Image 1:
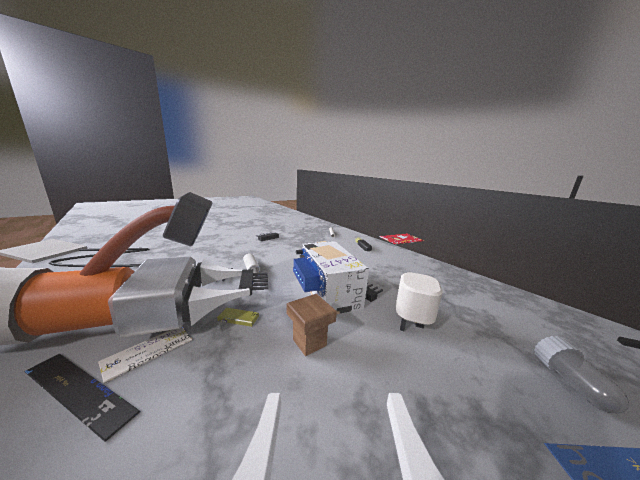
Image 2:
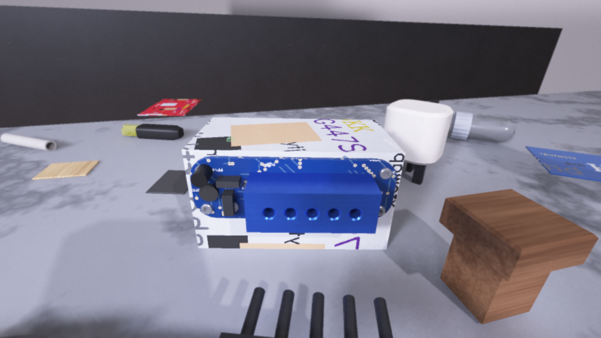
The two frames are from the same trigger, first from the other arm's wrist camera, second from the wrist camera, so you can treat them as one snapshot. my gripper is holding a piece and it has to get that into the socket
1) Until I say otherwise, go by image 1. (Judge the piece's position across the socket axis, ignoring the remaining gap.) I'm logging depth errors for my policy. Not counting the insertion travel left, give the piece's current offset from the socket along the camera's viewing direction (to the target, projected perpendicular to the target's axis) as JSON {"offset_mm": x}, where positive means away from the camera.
{"offset_mm": 1.3}
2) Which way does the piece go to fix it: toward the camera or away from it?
Toward the camera, 1.3 mm.
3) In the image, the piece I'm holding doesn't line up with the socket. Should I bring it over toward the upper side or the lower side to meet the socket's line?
upper
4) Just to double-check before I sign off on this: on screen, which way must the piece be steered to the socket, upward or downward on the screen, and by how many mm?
Upward, 2.4 mm
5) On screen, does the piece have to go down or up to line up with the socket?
Up
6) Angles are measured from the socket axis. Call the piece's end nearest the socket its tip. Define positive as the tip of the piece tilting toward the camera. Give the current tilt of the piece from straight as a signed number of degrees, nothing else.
5
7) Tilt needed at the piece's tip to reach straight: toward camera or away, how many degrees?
Away, 5°
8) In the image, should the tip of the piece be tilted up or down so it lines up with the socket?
up
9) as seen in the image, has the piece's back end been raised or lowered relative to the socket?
it's been raised.
